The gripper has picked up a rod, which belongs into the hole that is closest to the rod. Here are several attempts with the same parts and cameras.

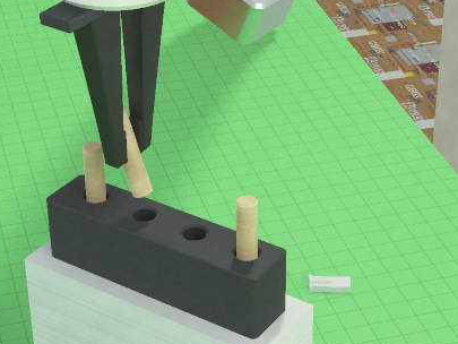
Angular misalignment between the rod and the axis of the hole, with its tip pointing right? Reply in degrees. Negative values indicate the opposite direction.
15

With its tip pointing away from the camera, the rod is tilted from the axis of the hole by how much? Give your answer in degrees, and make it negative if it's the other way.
-13
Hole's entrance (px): (144, 213)
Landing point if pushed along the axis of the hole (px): (144, 215)
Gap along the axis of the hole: 12.9 mm

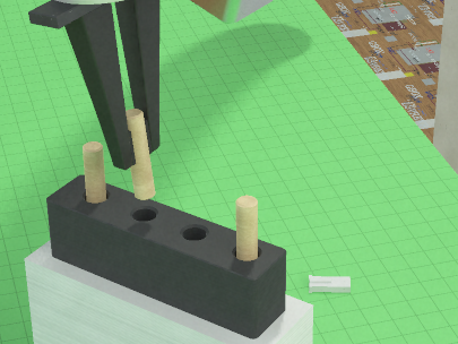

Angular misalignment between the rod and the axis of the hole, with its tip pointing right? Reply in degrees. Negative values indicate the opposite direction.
5

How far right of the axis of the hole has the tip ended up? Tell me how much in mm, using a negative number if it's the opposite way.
1.0

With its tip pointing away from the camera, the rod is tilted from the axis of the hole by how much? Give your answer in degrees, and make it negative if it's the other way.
-4
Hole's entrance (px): (144, 213)
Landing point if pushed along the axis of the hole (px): (146, 219)
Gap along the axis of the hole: 14.5 mm

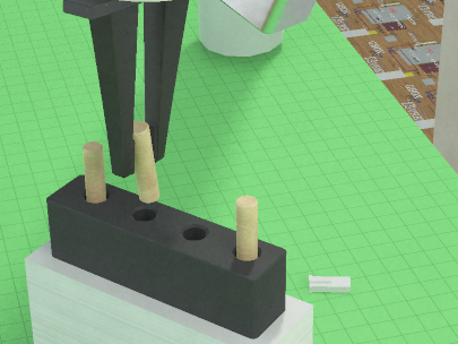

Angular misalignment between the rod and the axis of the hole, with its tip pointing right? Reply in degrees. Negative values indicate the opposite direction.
5

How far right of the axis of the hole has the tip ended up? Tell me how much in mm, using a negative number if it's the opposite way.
3.1

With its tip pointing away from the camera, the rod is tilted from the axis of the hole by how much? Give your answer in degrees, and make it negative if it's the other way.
10
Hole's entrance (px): (144, 213)
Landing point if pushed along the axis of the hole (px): (150, 215)
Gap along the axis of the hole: 11.1 mm

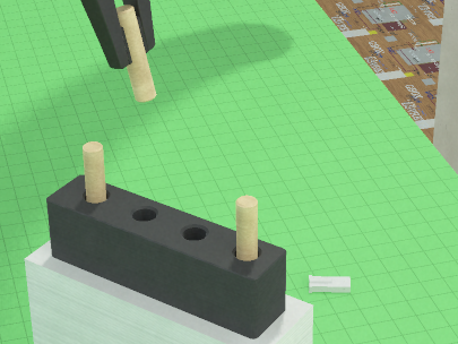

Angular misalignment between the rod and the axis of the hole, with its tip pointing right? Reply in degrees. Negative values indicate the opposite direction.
11

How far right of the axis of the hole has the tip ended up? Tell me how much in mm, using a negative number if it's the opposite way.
3.9

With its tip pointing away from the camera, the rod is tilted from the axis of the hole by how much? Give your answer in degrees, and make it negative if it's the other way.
-7
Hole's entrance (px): (144, 213)
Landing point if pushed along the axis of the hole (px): (152, 216)
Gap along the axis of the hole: 68.5 mm

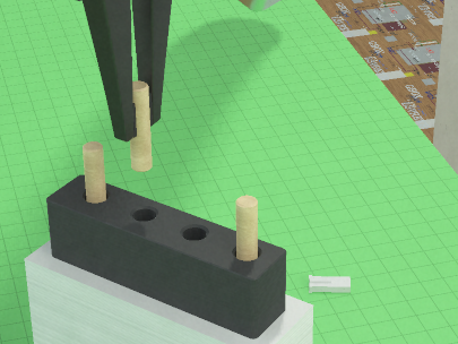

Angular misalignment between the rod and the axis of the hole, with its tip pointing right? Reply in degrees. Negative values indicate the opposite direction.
0

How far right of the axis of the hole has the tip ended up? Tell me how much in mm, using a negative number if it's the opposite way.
0.0

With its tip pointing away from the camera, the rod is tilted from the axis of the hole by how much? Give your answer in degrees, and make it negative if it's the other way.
0
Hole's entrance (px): (144, 213)
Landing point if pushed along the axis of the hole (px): (144, 213)
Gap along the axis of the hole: 27.6 mm

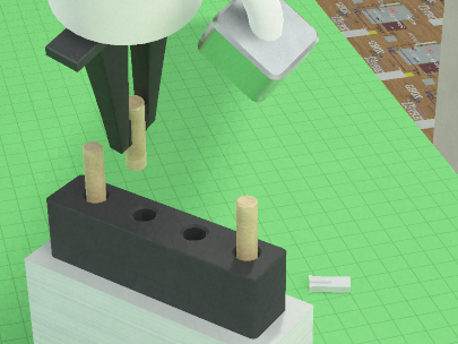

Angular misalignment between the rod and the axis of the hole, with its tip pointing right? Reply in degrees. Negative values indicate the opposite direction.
0

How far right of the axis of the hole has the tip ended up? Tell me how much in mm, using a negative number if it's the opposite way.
-2.7

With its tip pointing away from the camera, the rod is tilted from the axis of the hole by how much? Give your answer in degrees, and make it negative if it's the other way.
19
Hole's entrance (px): (144, 213)
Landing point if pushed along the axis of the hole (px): (138, 204)
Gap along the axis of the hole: 24.7 mm

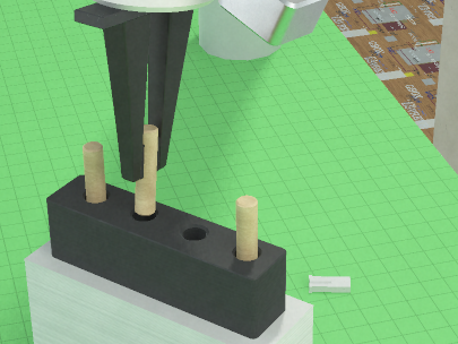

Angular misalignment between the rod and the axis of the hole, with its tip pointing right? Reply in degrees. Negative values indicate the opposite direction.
-4

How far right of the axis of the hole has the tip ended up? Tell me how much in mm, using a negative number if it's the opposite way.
0.4

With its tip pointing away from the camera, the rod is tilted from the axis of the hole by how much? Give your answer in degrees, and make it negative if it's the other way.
-8
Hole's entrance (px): (144, 213)
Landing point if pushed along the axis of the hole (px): (144, 213)
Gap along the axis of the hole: 0.8 mm

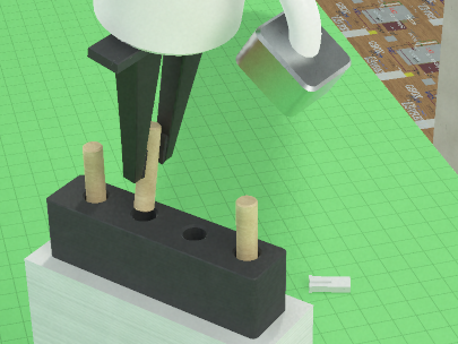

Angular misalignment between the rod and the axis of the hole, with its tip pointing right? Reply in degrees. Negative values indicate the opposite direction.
-7

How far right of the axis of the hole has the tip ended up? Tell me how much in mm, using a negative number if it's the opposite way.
0.0

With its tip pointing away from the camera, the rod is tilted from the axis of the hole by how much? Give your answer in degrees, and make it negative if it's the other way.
-7
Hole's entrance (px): (144, 213)
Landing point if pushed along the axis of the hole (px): (144, 209)
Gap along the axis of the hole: 0.9 mm
